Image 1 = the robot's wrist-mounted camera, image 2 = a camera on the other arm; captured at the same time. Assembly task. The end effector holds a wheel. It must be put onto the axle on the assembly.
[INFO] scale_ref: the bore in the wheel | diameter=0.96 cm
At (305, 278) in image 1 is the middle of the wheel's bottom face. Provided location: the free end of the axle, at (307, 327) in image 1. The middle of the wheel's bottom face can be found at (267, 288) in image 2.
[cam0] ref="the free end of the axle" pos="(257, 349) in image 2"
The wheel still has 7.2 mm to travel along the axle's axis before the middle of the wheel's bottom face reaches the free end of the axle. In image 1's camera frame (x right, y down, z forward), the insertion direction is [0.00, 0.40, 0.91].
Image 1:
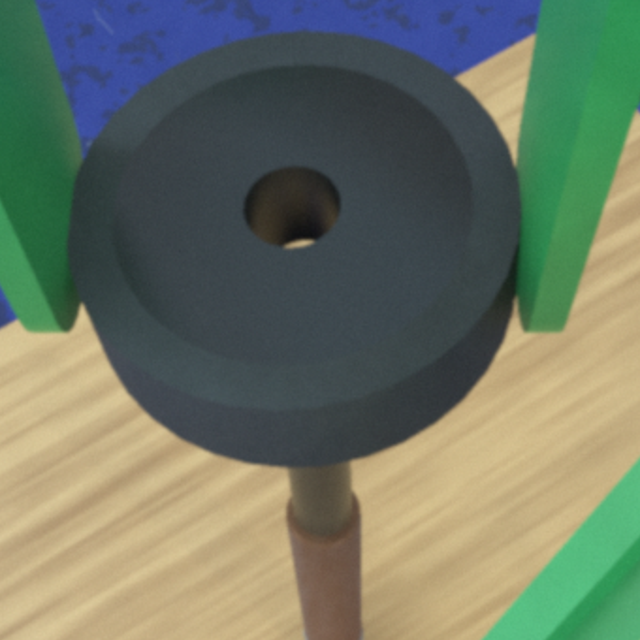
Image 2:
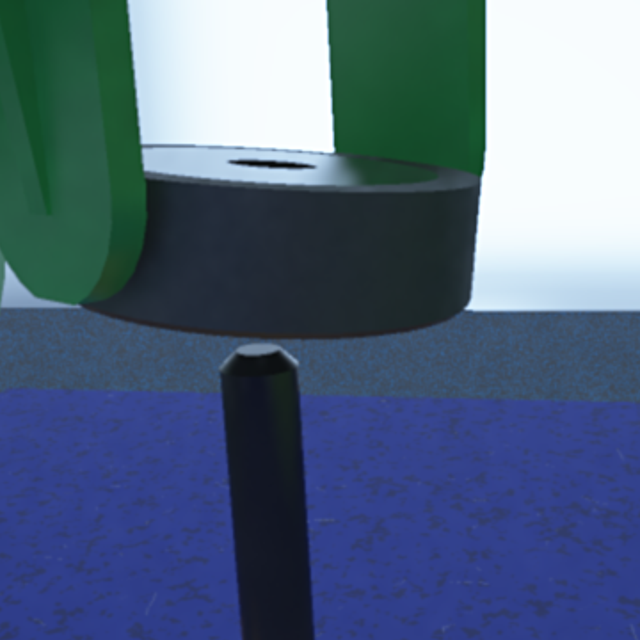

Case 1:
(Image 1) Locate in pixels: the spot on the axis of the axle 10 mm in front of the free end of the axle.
(303, 286)
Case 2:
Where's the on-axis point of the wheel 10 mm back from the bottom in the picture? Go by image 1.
(295, 225)
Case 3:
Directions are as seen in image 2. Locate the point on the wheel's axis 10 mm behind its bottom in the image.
(270, 197)
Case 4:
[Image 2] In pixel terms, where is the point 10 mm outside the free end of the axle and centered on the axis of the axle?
(251, 261)
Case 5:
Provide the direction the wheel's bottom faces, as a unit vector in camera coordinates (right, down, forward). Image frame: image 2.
[-0.07, 0.96, 0.27]
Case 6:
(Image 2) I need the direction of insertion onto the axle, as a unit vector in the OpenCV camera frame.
[0.04, 0.97, 0.26]
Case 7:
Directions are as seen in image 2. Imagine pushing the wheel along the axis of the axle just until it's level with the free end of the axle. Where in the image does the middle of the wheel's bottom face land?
(271, 352)
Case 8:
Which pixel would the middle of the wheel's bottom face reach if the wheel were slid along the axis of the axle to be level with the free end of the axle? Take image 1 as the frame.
(307, 308)
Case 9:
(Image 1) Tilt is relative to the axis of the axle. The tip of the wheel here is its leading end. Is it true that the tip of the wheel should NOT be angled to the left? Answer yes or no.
no
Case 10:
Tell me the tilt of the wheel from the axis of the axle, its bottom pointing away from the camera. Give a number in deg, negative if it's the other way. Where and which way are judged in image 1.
-5
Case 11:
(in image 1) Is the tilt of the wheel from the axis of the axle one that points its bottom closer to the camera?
yes
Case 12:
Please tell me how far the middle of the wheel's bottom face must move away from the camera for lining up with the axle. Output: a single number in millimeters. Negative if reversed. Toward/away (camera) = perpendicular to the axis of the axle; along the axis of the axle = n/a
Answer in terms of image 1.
-2.4
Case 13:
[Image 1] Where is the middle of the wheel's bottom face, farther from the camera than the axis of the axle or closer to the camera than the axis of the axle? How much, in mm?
2.4 mm farther
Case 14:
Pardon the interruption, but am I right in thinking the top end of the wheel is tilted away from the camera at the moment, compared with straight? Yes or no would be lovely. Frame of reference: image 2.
No
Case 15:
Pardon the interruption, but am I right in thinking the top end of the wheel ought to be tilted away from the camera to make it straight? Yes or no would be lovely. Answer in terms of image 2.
Yes
